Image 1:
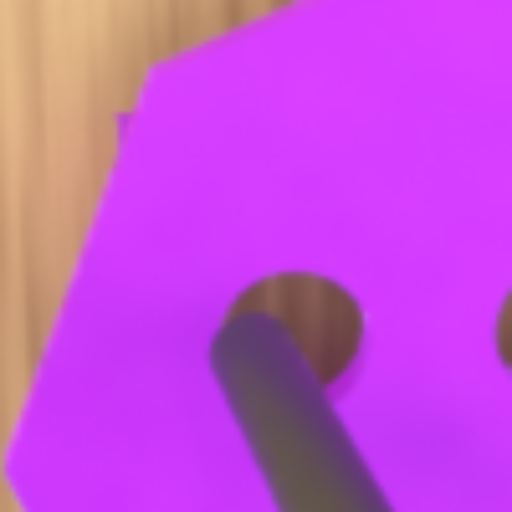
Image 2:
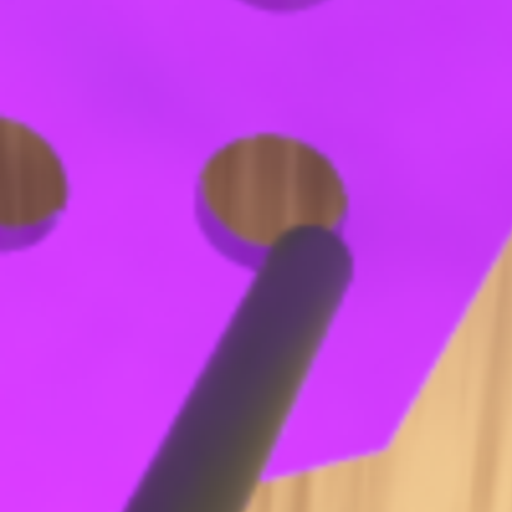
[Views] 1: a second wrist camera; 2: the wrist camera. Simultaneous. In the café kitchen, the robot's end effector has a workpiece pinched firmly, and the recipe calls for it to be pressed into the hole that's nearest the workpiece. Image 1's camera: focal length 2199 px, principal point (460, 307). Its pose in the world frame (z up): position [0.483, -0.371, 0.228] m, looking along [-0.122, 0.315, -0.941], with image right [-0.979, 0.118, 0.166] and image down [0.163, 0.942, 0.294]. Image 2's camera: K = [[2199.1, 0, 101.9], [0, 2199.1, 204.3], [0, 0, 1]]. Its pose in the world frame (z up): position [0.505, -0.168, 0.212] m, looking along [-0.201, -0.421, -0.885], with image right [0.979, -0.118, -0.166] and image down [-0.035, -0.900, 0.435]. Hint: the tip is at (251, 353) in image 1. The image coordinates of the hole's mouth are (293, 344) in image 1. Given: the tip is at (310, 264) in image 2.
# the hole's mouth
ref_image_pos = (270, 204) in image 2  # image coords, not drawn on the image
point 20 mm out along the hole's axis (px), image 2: (253, 280)
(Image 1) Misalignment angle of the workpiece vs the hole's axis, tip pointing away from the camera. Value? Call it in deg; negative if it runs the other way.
-5.5
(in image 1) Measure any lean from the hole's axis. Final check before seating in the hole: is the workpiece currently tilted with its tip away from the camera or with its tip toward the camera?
It is tilted with its tip 5.5° toward the camera.
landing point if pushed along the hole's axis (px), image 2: (317, 226)
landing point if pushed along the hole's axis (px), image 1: (245, 327)
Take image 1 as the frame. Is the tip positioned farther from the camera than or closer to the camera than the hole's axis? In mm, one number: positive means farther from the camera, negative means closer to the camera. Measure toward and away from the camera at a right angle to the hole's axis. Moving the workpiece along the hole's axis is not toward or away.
-3.8
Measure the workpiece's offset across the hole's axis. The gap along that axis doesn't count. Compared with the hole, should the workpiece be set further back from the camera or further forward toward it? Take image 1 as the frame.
Further back
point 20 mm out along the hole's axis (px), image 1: (310, 398)
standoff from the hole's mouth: 10.2 mm
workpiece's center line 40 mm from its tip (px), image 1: (328, 498)
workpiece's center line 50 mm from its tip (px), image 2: (211, 460)
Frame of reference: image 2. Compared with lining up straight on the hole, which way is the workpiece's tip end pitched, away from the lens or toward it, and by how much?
Away from the lens, 3.1°
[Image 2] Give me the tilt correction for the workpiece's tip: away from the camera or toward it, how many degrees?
Toward the camera, 3.1°
